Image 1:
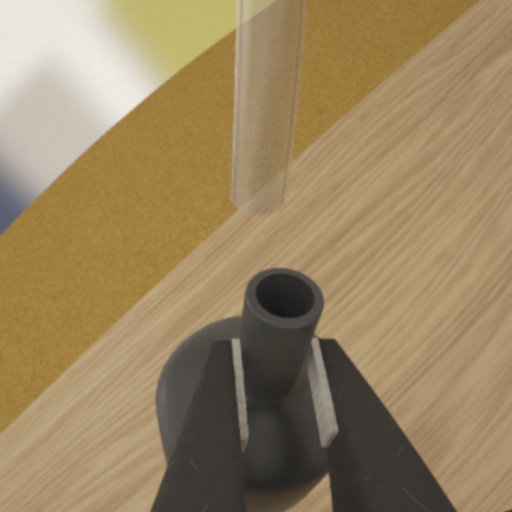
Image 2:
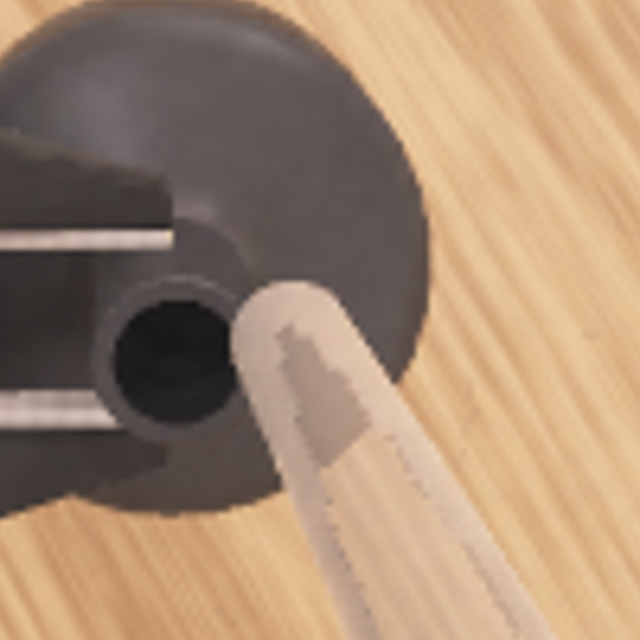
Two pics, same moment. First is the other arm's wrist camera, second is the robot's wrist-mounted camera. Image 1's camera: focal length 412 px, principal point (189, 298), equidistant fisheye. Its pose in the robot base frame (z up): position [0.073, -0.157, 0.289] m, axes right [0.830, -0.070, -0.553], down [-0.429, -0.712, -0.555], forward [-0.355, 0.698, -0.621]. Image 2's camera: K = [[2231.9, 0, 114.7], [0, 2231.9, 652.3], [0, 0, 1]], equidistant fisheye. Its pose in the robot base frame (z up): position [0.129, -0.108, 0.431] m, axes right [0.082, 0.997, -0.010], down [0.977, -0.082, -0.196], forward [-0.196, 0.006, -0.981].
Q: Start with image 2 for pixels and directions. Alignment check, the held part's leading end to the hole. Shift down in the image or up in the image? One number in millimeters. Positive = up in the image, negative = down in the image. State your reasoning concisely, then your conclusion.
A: Tip at (291, 340), hole at (177, 362)
Gap along the axis ≈ 16.9 mm
Pushed straight in, it lands at (280, 298)
Its miss has a component of 64.9 px up in the image
Scale that way ≈ 10.06 px/mm
Offset = 64.9 / 10.06 = 6.5 mm
Answer: -6.5
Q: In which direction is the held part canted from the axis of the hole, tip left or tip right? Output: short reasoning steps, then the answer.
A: Tip at (291, 340)
50 mm back along its center line: (379, 509)
If it were straight, that would be at (337, 516)
The difference has a component of 42.2 px right
At about 14.72 px/mm, that's 42.2 / 14.72 = 2.9 mm
Its tail end leans asin(2.9 / 50) = 3° that way, so its tip points left
Answer: Left
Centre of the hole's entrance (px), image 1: (285, 294)
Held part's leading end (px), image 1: (258, 199)
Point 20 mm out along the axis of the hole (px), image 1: (302, 218)
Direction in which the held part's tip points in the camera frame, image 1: [0.02, 0.71, 0.71]
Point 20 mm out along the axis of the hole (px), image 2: (180, 419)
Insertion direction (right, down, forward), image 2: [0.01, -0.37, 0.93]
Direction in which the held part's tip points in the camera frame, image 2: [-0.04, -0.36, 0.93]
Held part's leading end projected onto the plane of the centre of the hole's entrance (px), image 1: (250, 262)
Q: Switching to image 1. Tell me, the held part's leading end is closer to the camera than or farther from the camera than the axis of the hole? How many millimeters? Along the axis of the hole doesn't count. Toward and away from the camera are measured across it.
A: Farther, 7.9 mm
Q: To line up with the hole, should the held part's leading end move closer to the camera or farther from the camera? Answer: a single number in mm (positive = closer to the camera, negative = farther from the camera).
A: 7.9
